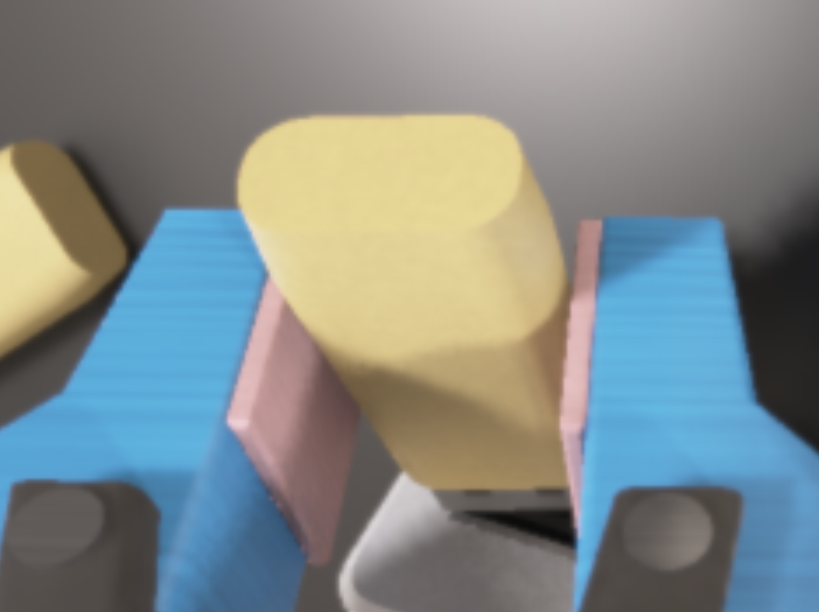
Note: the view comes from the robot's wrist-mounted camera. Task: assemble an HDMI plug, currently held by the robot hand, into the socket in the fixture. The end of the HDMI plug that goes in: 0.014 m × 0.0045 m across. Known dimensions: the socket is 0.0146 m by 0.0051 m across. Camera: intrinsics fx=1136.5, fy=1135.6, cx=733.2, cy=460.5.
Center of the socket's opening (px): [547, 514]
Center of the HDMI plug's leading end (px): [524, 487]
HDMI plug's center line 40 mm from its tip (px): [397, 211]
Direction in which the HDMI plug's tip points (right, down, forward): [0.02, 0.42, 0.91]
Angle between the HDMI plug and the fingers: 81°
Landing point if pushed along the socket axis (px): [529, 507]

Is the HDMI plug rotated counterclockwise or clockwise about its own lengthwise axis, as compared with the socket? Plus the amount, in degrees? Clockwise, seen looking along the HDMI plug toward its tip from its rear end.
Counterclockwise, 20°

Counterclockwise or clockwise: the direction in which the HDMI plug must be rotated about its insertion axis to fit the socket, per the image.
clockwise

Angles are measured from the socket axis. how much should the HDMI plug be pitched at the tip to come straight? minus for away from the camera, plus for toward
+8°

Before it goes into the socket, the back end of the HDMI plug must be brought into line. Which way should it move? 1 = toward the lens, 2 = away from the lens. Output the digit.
2

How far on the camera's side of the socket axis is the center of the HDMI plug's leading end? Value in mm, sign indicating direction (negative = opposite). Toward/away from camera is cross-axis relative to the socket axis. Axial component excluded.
-1.1

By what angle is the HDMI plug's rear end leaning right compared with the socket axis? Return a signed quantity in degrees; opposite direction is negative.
-5

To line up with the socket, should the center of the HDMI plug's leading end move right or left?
Right
